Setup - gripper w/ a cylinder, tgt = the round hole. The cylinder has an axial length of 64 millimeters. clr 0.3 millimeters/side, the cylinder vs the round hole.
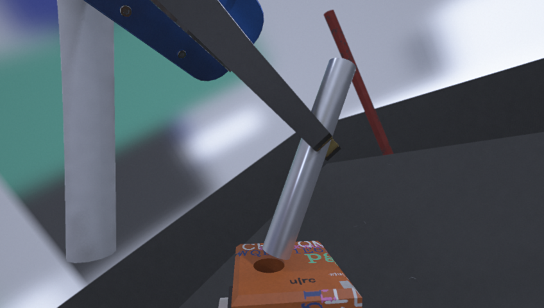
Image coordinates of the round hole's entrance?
(268, 265)
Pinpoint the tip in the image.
(276, 252)
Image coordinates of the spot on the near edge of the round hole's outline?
(268, 272)
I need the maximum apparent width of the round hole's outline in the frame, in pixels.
31
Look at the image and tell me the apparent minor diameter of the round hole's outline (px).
15
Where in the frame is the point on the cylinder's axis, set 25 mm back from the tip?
(302, 177)
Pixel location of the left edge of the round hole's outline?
(253, 265)
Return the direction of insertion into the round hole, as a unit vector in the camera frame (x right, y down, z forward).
[0.00, 1.00, 0.04]
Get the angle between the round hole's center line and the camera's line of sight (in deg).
64
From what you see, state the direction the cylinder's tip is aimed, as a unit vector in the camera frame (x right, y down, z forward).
[-0.34, 0.94, -0.06]
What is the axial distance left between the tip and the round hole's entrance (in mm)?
3.8
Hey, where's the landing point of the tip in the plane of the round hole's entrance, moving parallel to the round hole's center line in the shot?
(276, 264)
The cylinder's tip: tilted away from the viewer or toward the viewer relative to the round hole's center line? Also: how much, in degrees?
6° toward
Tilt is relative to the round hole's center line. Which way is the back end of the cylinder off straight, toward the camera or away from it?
Away from the camera, by 6°.
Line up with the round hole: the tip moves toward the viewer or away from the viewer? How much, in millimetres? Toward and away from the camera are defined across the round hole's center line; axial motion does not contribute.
0.4 mm toward
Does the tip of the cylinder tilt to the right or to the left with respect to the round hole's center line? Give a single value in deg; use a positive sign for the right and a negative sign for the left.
-20
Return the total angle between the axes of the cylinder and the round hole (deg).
21
